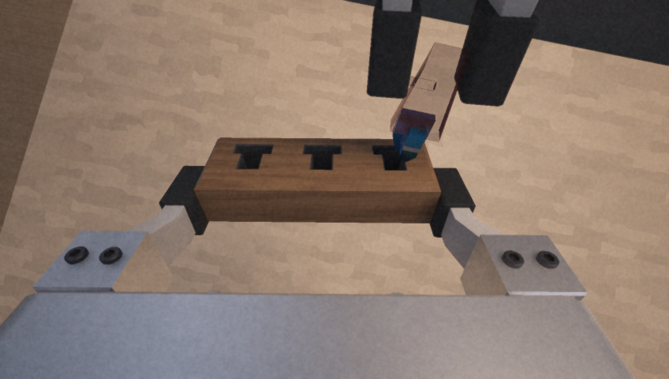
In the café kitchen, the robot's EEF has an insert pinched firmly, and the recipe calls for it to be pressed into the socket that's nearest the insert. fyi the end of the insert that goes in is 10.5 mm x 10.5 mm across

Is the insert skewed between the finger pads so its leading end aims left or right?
Left

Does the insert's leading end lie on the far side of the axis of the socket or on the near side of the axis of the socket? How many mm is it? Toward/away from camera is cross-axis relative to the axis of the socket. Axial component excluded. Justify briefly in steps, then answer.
Leading end at (403, 154), socket at (393, 157)
Gap along the axis ≈ 0.7 mm
Pushed straight in, it lands at (403, 156)
Its miss has a component of 2.6 px to the far side
Scale that way ≈ 1.92 px/mm
Offset = 2.6 / 1.92 = 1.4 mm
Answer: Far side, 1.4 mm

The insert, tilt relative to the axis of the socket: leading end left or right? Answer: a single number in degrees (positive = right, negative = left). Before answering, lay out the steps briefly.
Leading end at (403, 154)
30 mm back along its center line: (441, 71)
If it were straight, that would be at (422, 61)
The difference has a component of 19.9 px right
At about 4.13 px/mm, that's 19.9 / 4.13 = 4.8 mm
Its tail end leans asin(4.8 / 30) = 9° that way, so its leading end points left
Answer: -9

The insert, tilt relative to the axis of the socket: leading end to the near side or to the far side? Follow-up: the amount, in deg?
Far side, 6°
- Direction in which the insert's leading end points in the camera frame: [-0.13, 0.59, 0.80]
